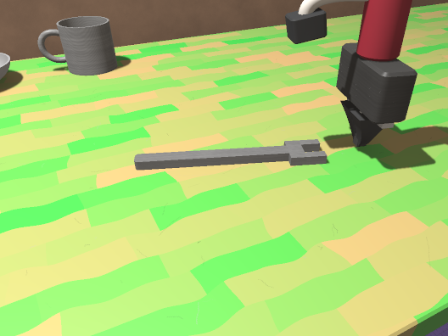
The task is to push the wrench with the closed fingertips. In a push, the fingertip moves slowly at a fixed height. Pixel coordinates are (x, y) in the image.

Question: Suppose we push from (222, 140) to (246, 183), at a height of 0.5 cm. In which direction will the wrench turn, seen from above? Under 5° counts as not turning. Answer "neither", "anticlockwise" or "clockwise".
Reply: anticlockwise
